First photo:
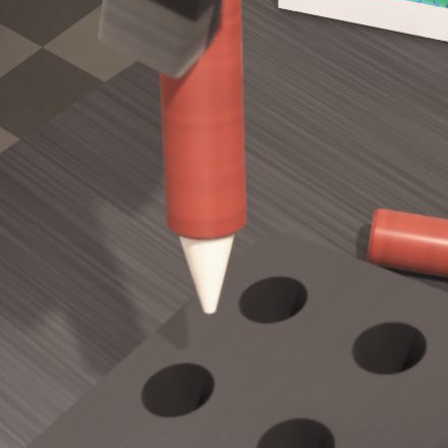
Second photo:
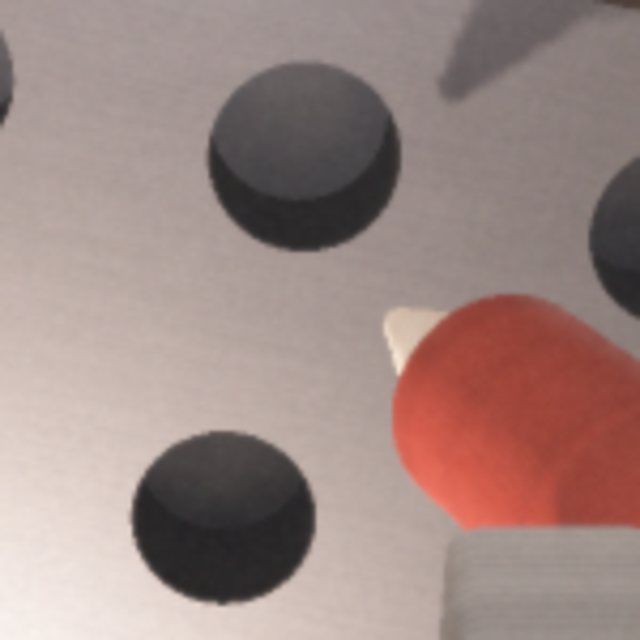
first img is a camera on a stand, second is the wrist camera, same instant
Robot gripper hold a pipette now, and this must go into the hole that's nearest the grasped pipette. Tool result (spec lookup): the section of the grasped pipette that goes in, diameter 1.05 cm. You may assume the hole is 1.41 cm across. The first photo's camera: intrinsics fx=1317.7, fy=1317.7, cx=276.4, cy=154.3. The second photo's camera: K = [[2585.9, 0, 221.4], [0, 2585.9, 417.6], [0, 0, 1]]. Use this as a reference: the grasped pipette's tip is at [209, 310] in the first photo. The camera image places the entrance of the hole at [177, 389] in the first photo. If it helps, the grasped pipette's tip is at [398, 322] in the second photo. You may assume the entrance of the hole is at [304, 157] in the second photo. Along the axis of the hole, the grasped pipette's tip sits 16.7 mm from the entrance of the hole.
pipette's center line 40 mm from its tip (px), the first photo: [202, 98]
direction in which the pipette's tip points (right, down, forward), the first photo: [0.01, 0.94, 0.35]
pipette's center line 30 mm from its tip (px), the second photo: [585, 474]
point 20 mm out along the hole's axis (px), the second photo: [313, 225]
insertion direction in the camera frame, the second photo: [0.00, -0.31, 0.95]
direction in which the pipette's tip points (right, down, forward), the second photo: [-0.29, -0.32, 0.90]
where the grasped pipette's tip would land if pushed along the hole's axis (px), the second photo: [383, 258]
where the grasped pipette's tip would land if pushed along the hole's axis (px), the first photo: [227, 376]
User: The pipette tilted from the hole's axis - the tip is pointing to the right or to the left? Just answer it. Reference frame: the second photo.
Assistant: left
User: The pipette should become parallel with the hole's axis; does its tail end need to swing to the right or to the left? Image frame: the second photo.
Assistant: left
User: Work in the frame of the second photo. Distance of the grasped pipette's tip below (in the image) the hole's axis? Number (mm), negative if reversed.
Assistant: 7.5
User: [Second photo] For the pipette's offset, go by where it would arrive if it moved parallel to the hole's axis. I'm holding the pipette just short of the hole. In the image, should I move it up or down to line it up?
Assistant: up
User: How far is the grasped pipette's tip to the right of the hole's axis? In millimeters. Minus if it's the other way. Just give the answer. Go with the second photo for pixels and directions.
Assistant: 5.9
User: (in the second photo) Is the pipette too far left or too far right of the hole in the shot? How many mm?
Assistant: Right, 5.9 mm
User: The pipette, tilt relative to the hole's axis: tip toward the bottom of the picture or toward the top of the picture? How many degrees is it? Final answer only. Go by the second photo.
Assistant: up, 1.1°
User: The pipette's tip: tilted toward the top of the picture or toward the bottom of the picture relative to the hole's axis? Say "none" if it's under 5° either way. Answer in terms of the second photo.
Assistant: none
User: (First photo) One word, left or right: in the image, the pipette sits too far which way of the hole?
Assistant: right
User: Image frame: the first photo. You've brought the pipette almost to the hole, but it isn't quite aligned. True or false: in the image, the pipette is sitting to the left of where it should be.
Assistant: False
